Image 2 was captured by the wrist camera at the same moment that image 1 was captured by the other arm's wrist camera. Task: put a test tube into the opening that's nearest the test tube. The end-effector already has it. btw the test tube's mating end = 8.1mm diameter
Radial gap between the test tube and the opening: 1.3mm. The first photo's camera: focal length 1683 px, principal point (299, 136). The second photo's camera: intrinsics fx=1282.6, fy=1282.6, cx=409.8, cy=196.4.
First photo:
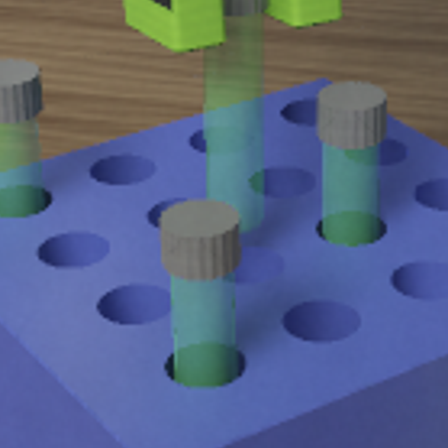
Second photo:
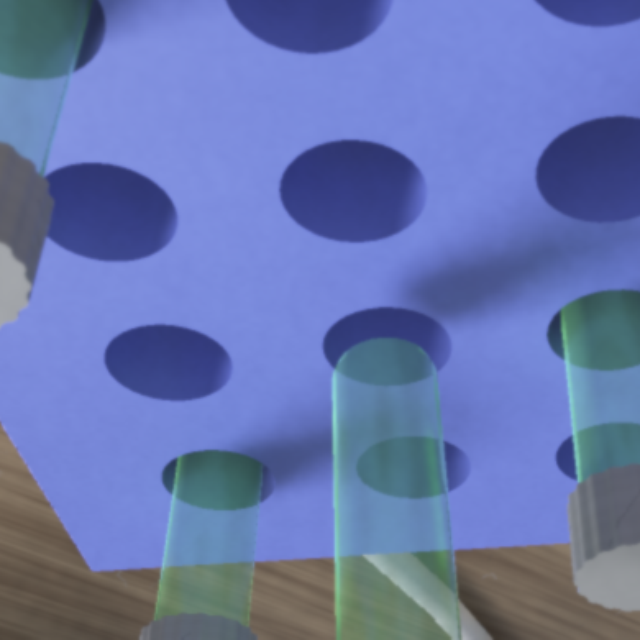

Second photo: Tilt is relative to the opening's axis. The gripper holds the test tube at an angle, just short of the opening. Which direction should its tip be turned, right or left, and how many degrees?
Right, 3 degrees

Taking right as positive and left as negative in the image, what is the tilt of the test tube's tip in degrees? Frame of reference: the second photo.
-3°

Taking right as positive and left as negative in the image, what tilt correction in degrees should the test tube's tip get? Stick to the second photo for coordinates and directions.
3°

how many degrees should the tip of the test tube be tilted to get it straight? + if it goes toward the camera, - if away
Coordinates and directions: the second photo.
+4°

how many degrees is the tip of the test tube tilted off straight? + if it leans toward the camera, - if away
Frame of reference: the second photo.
-4°

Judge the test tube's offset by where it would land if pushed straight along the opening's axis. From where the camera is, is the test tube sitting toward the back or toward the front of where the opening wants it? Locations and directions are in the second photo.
front

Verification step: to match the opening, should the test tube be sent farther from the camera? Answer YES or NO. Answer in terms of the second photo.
YES
